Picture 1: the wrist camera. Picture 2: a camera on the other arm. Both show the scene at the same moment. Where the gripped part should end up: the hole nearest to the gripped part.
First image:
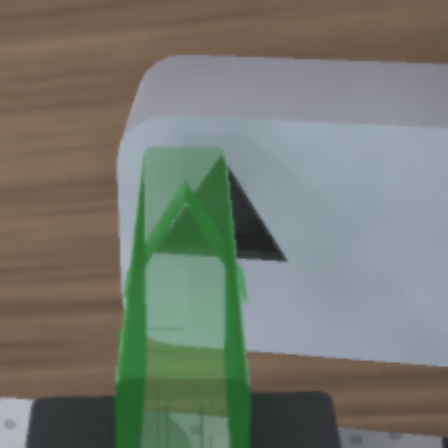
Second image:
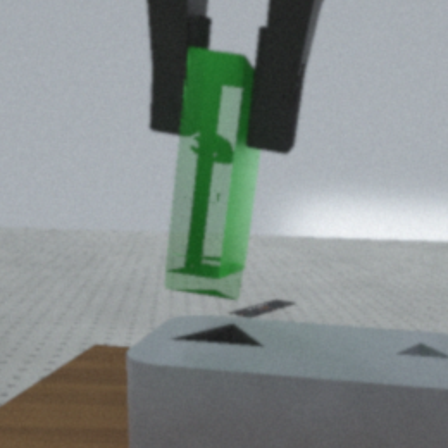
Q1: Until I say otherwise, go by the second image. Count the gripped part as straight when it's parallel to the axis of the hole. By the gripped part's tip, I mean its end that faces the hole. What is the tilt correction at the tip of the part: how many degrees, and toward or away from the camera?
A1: 4° away from the camera
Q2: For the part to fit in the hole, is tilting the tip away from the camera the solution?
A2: Yes
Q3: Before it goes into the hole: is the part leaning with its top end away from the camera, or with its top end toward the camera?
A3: away
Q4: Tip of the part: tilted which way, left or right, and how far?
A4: 6° to the left
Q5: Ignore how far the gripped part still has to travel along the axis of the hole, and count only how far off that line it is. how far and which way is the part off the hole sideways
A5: 4 mm left
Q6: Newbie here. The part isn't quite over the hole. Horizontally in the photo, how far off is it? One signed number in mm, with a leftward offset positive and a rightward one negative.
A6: +4 mm
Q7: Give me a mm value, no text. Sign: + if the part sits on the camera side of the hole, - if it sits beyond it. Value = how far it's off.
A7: -5
